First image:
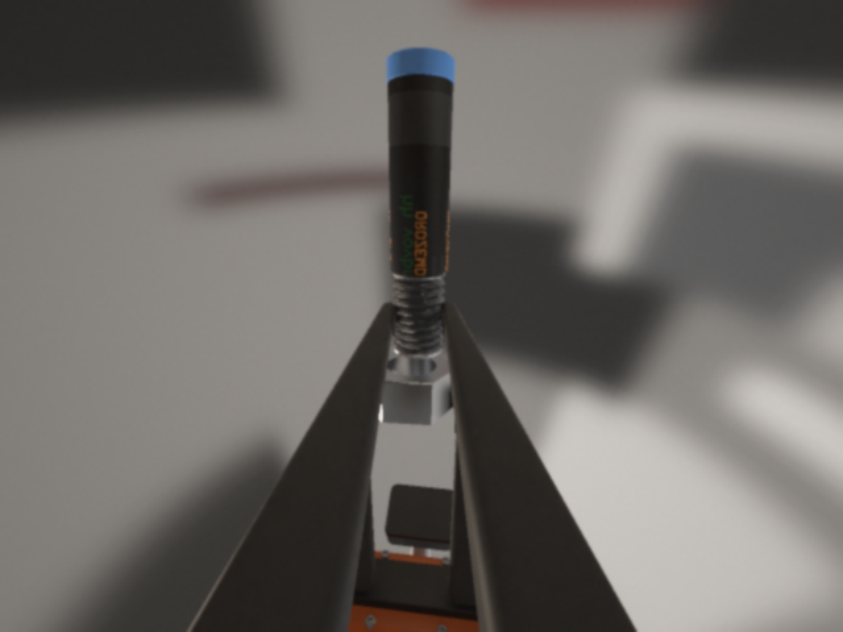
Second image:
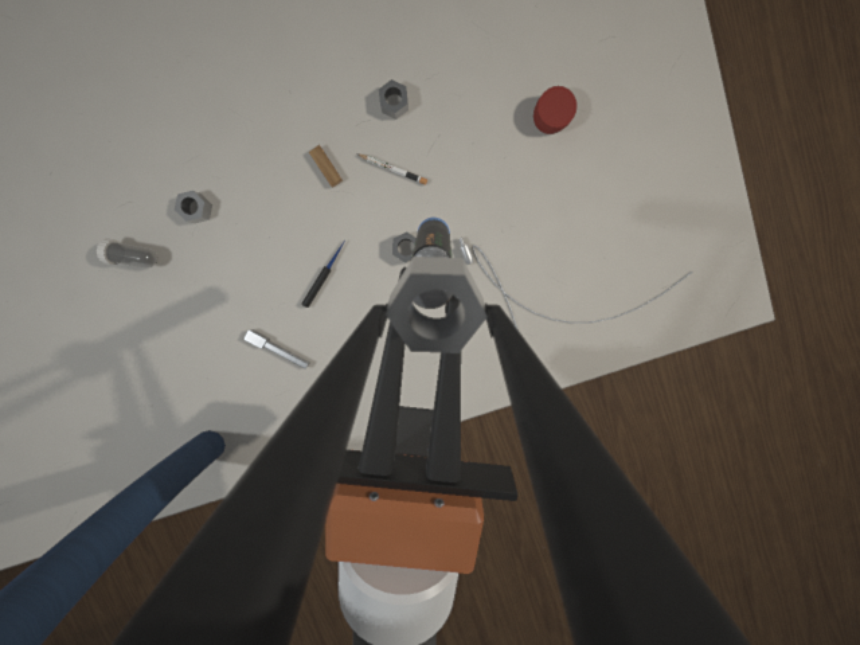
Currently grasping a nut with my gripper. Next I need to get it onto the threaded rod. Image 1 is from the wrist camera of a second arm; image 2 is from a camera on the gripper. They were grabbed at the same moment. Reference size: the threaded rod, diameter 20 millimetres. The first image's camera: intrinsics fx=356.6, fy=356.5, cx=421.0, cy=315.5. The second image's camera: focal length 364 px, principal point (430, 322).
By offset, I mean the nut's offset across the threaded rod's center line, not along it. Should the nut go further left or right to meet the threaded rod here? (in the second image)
left
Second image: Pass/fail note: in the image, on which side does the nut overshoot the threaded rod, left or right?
Right
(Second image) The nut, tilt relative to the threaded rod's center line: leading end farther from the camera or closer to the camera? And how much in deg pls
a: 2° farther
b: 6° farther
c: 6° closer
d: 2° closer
d
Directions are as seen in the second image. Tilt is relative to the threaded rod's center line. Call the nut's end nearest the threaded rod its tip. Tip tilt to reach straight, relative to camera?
2° away from the camera.
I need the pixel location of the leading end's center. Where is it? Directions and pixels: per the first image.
(411, 364)
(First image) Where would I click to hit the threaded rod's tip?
(418, 349)
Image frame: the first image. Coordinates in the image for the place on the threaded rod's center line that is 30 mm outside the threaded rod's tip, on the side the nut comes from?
(417, 414)
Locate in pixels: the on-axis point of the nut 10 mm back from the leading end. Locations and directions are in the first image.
(411, 387)
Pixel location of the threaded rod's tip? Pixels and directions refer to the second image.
(430, 289)
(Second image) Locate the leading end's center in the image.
(436, 295)
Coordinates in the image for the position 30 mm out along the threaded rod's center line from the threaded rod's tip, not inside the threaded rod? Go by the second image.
(428, 321)
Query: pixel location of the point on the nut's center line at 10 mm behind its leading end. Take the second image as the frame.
(436, 306)
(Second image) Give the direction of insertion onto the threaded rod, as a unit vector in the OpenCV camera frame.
[0.02, -0.46, 0.89]
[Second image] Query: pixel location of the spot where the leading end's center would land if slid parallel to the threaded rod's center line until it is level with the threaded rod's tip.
(436, 288)
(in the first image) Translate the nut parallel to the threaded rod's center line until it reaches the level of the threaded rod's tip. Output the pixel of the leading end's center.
(411, 348)
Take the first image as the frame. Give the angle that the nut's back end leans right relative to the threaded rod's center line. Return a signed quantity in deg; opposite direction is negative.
0
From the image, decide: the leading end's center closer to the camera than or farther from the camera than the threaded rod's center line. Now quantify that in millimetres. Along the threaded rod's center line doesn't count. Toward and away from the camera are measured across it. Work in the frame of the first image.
0 mm
